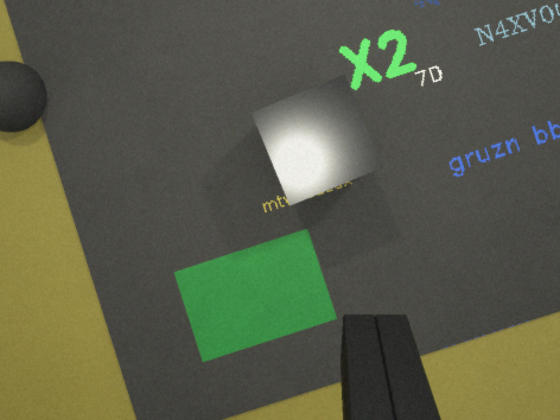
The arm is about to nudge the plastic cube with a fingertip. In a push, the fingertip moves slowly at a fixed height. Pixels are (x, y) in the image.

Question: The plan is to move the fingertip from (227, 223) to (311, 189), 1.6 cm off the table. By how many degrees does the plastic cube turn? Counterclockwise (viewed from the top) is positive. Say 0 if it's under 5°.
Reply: 31
